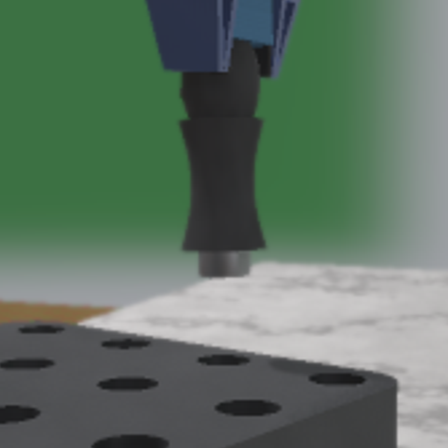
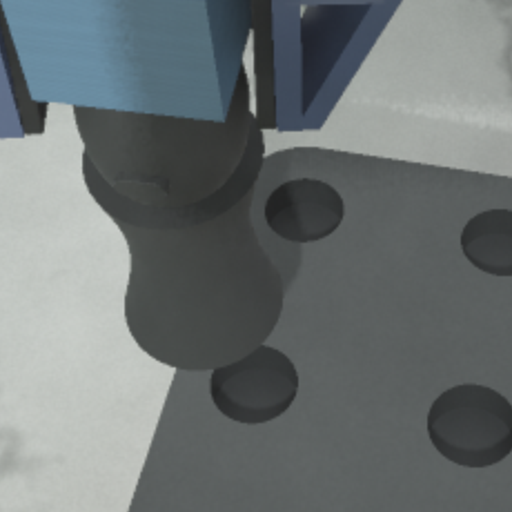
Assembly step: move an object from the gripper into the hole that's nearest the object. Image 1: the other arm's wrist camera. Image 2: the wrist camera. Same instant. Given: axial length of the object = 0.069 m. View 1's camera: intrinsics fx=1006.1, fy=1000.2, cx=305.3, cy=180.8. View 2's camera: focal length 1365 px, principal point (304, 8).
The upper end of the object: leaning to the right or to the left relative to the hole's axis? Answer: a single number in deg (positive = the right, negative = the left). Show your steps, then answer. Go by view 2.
Leading end at (209, 323)
50 mm back along its center line: (154, 62)
If it were straight, that would be at (164, 43)
The difference has a component of 12.0 px to the left
At about 10.18 px/mm, that's 12.0 / 10.18 = 1.2 mm
Its upper end leans asin(1.2 / 50) = 1° that way, so its leading end points to the right
=> -1

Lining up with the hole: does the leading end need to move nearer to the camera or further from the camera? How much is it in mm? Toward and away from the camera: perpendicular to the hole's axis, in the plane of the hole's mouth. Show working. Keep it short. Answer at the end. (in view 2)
View 2: leading end at (209, 323), hole at (254, 383)
View 1: leading end at (224, 275), hole at (223, 360)
Let g be the gap along the axis, d the offset away from view 2's camera, and s the offset to the right in view 2
s ≈ -4.7 mm
In view 2 it looks 8.0 mm out along the axis: 0.51 g + 0.86 d + 0.02 s = 8.0
In view 1 it looks 18.8 mm out along the axis: 0.98 g - 0.06 d - 0.19 s = 18.8
Solving: g = 18.2 mm, d = -1.4 mm
=> 1.4 mm further

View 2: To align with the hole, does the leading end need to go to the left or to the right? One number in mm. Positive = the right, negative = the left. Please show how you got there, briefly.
Leading end at (209, 323), hole at (254, 383)
Gap along the axis ≈ 18.2 mm
Pushed straight in, it lands at (221, 398)
Its miss has a component of 34.7 px to the left
Scale that way ≈ 7.45 px/mm
Offset = 34.7 / 7.45 = 4.7 mm
=> 4.7

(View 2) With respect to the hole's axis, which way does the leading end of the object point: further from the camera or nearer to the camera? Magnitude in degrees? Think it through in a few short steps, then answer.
If it were straight, the object would be seen about 33° from end-on
It's seen about 31° from end-on
Its upper end leans 33 - 31 = 2° nearer to the camera, so its leading end points further from the camera
=> 2 degrees further
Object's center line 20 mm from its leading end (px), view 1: (222, 187)
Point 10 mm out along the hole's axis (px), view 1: (224, 315)
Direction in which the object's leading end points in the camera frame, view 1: [0.02, 1.00, -0.01]
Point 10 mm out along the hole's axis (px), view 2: (248, 343)
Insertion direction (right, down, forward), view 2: [0.04, 0.72, 0.70]
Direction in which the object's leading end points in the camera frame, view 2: [0.06, 0.68, 0.73]
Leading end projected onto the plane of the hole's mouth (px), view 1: (223, 355)
